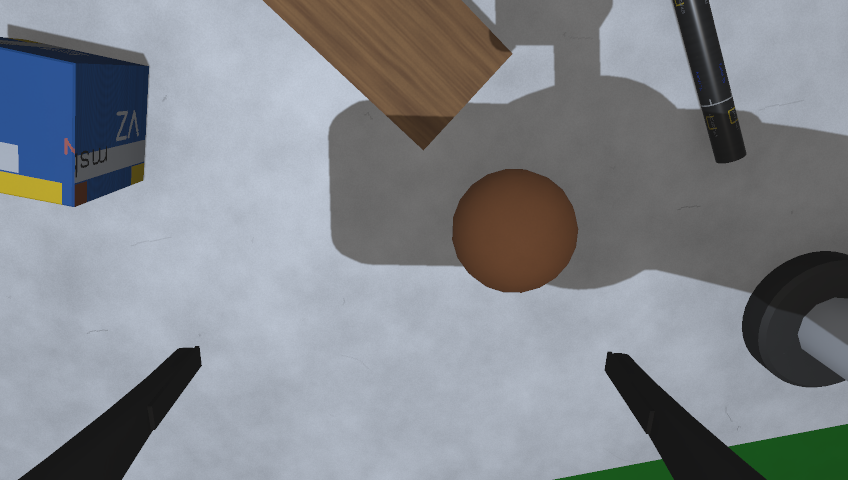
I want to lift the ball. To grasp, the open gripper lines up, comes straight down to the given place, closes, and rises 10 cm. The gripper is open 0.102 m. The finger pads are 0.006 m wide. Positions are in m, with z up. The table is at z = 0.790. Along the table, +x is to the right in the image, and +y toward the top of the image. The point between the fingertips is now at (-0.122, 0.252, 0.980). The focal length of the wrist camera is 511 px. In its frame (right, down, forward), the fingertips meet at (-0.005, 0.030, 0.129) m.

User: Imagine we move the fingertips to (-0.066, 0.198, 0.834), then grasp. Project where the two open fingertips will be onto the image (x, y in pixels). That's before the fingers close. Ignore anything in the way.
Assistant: (419, 303) and (600, 306)

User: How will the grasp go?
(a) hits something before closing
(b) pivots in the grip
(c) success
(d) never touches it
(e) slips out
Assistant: d
